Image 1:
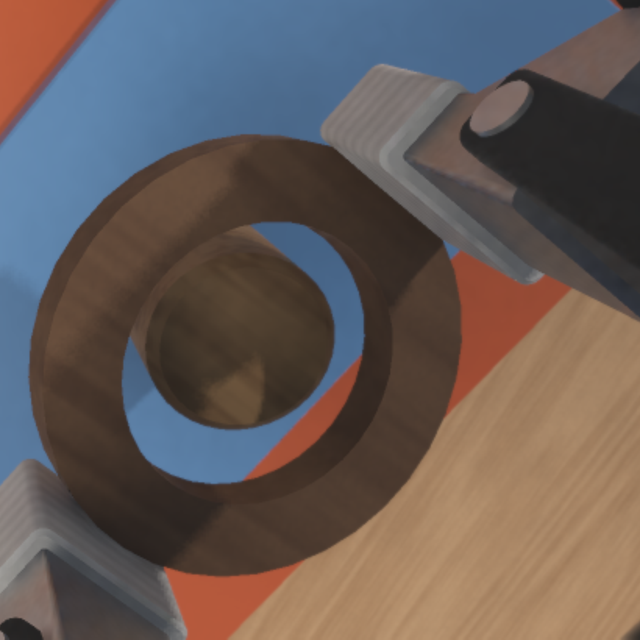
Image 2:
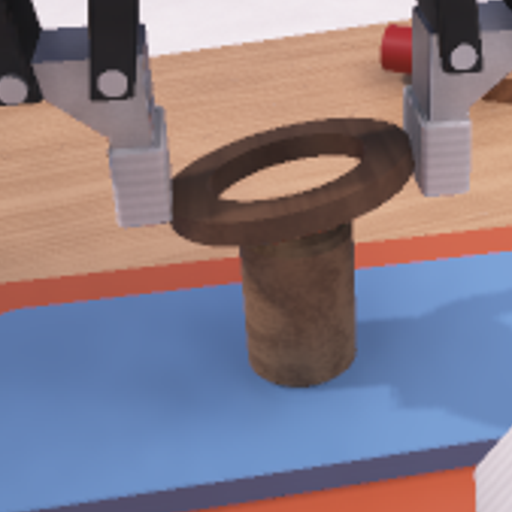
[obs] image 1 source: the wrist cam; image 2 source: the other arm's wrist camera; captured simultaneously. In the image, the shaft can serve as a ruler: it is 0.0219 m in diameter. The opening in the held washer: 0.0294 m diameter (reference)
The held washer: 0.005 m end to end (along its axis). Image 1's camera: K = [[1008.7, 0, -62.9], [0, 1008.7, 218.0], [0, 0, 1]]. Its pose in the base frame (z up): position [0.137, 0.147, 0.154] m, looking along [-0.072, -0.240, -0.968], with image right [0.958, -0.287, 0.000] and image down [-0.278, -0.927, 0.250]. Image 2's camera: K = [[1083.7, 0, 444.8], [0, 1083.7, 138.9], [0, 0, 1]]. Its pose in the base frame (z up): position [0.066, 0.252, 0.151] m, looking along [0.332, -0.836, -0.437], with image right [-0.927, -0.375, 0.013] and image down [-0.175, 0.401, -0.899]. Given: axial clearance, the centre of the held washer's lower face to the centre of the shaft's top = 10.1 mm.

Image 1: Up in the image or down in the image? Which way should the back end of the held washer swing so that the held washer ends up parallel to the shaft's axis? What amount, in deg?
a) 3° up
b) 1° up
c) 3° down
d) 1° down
c
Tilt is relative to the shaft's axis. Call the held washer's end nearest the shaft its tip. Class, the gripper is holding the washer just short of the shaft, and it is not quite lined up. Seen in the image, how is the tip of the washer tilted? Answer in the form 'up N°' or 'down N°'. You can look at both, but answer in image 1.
down 3°
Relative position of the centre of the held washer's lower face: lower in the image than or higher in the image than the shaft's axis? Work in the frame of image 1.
Higher
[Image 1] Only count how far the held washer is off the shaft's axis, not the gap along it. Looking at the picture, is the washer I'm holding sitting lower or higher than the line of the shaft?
higher
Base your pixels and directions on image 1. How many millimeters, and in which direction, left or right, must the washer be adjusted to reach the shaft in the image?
3.9 mm, right
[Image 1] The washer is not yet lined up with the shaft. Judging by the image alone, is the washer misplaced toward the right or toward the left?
Toward the left
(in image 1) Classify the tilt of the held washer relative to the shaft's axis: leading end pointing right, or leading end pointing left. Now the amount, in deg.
Left, 12°
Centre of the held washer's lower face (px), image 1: (237,351)
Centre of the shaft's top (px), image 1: (243,347)
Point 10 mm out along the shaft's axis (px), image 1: (271,383)
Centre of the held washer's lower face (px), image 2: (293,188)
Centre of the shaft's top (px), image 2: (295,222)
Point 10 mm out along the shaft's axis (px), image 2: (293,175)
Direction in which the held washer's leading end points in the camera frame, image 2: [0.18, 0.92, 0.35]
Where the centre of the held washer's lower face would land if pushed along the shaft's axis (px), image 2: (296,236)
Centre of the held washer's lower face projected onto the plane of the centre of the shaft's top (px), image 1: (211,317)
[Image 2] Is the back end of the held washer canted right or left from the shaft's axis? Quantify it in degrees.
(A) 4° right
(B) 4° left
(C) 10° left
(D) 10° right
C
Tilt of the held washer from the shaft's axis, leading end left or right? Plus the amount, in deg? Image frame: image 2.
Right, 10°
